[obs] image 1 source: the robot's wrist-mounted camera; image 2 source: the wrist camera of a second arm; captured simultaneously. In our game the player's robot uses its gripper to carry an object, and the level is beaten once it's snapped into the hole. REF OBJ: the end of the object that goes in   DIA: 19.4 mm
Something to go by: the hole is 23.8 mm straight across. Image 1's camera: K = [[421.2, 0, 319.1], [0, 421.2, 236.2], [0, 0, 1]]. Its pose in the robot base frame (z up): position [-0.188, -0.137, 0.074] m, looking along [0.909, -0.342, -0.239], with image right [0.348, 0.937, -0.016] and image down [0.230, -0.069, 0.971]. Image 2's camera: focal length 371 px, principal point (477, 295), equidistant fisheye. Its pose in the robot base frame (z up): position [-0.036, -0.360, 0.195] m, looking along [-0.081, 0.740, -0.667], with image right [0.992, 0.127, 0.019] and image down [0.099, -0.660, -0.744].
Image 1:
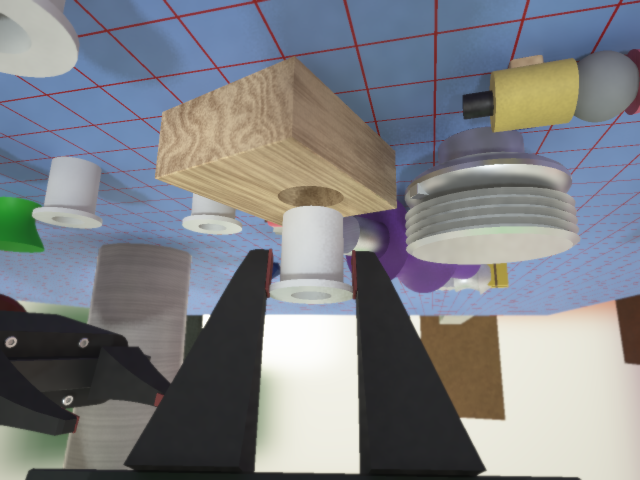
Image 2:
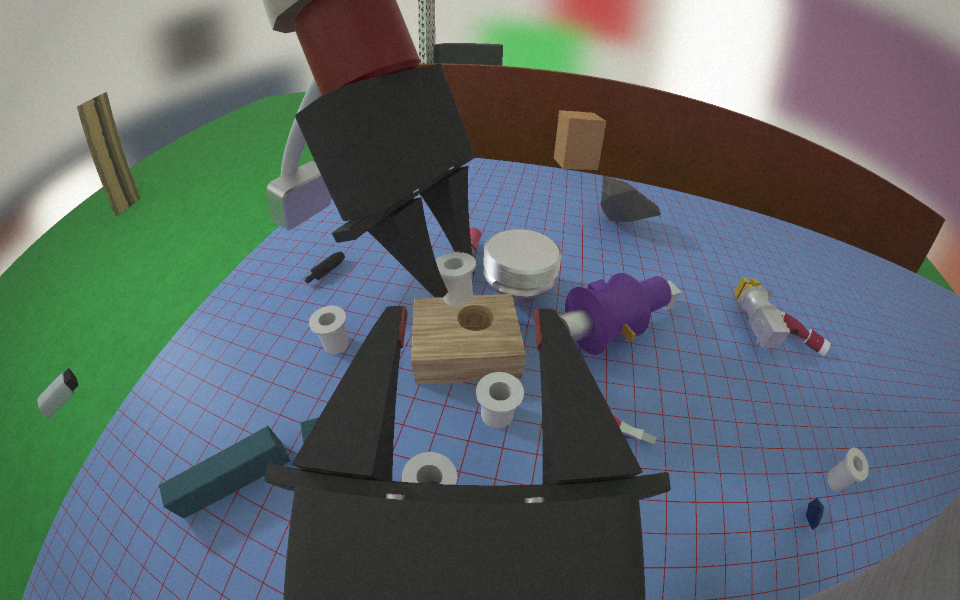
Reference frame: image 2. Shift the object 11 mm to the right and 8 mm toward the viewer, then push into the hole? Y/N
No. Tilt the object's back end 5° to the right and 3° toward the viewer, pivoting on its leading end. Then make that move, and guide it straight in.
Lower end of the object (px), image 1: (313, 217)
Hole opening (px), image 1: (310, 197)
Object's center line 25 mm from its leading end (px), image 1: (311, 294)
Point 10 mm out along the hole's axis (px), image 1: (310, 224)
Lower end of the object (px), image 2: (458, 296)
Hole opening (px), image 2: (475, 317)
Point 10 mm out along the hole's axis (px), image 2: (475, 306)
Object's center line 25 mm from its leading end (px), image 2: (454, 264)
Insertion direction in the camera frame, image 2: [-0.02, 0.74, 0.67]
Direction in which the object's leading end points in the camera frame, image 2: [0.07, 0.77, 0.63]
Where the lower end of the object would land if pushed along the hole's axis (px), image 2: (458, 309)
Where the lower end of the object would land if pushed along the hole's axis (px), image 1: (313, 184)
